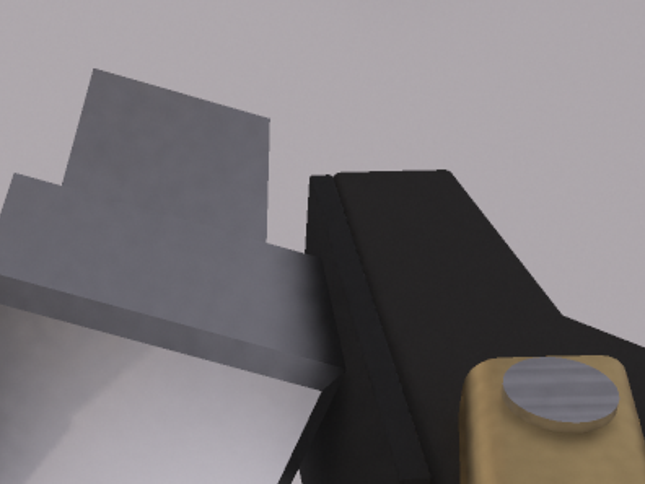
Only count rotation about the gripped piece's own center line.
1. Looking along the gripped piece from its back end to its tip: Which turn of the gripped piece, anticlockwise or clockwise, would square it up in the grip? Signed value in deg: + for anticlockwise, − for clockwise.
+16
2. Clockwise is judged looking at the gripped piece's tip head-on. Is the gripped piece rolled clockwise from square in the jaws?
no
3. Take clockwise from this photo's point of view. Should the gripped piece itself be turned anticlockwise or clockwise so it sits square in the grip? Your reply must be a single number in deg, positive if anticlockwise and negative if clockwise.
+16
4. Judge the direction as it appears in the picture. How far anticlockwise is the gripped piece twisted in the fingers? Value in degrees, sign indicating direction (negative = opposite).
-16
